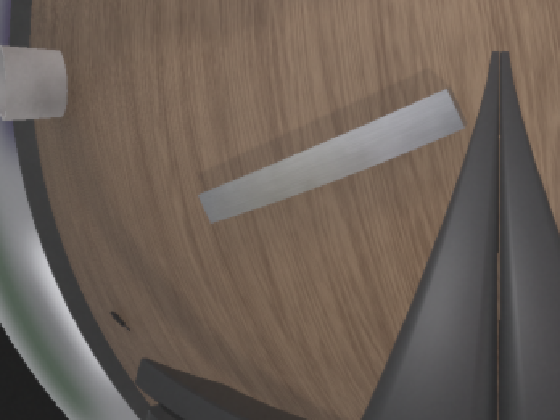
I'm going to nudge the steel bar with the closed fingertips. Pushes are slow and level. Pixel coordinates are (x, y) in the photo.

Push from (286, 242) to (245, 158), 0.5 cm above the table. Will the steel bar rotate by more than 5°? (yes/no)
yes
